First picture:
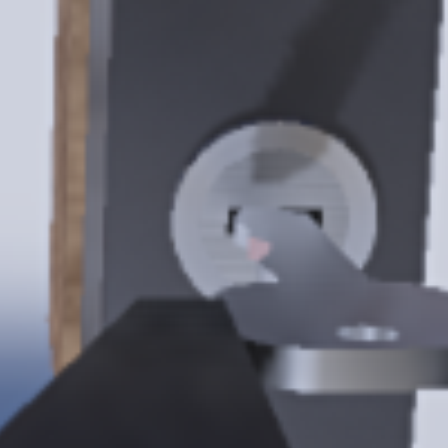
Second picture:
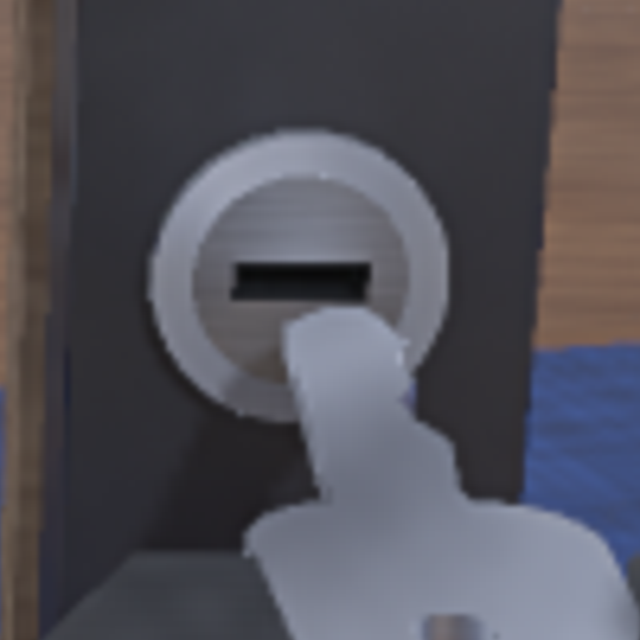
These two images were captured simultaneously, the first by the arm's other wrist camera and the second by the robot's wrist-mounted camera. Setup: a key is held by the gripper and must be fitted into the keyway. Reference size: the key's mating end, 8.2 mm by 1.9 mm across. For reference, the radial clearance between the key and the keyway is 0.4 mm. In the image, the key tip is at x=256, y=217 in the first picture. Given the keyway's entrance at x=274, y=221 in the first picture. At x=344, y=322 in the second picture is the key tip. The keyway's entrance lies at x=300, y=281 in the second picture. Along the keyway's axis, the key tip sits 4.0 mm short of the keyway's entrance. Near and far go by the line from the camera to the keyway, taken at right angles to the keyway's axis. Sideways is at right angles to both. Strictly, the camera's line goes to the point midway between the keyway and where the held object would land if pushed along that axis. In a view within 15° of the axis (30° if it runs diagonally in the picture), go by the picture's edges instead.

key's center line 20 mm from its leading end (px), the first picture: x=297, y=268
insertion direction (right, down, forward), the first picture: [-0.01, -0.22, 0.98]
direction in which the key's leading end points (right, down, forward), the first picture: [-0.03, -0.14, 0.99]
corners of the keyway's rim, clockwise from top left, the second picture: x=233, y=260, x=370, y=263, x=368, y=302, x=231, y=300
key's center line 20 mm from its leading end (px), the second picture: x=385, y=448
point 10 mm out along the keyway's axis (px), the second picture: x=321, y=325
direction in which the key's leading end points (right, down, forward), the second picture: [0.03, -0.34, 0.94]
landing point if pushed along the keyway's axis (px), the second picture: x=335, y=304
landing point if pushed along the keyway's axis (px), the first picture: x=250, y=205

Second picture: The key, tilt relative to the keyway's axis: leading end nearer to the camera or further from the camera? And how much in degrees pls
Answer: 3° nearer

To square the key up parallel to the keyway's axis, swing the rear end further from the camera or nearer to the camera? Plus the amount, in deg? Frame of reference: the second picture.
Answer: 3° nearer

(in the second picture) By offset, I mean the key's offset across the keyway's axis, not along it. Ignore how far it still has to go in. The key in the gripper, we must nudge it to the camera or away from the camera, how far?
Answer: To the camera, 2.4 mm.

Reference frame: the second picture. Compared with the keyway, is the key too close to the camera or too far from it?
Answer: Too far

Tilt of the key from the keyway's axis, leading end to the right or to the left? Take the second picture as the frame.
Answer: right

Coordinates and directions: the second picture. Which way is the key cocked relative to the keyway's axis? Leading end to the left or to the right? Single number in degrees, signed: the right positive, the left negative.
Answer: +3
